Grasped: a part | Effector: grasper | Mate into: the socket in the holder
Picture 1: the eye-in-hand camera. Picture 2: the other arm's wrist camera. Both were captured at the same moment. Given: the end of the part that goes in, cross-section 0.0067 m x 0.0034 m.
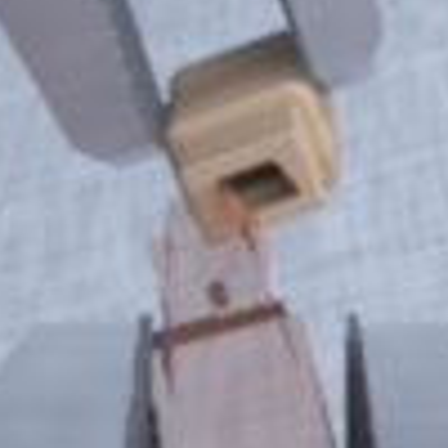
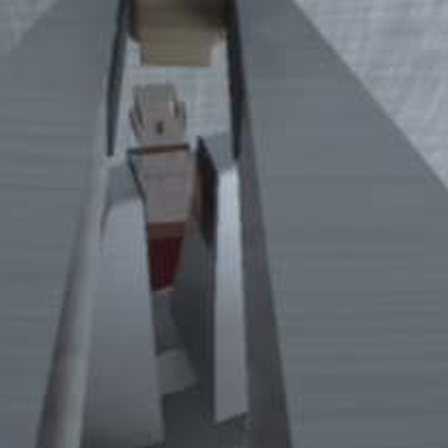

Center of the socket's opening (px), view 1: (252,189)
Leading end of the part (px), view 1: (201,209)
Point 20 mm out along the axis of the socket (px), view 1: (252,289)
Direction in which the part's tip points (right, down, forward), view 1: [-0.08, -0.36, 0.93]
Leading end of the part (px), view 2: (154,93)
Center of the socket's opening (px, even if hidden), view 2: (176,48)
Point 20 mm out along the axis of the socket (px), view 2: (174,120)
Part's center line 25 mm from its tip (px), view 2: (165,163)
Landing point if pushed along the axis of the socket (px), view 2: (154,63)
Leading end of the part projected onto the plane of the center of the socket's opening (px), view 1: (203,172)
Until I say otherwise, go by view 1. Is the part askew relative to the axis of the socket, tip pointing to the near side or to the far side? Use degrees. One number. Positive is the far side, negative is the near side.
-2
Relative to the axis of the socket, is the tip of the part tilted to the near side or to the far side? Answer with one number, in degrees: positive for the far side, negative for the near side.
-2
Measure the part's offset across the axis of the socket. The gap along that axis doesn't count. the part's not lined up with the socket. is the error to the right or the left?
to the left
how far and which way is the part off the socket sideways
4 mm left
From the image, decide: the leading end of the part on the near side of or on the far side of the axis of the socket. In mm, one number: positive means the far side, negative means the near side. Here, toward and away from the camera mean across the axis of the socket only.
-1
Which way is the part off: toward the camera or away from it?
Toward the camera, 1 mm.
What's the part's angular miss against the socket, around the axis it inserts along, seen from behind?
7 degrees clockwise
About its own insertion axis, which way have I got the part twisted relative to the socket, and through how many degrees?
Clockwise, through 7 degrees.
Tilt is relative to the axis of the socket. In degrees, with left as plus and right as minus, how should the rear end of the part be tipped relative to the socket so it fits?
+5°
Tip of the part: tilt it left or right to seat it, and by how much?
Right by 5°
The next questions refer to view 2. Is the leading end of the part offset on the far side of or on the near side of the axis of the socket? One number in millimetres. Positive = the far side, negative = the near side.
-3
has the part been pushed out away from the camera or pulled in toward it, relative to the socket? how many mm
pulled in toward the camera, 3 mm
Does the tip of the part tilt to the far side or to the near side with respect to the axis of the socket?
Near side
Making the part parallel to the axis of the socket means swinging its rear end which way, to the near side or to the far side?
Near side
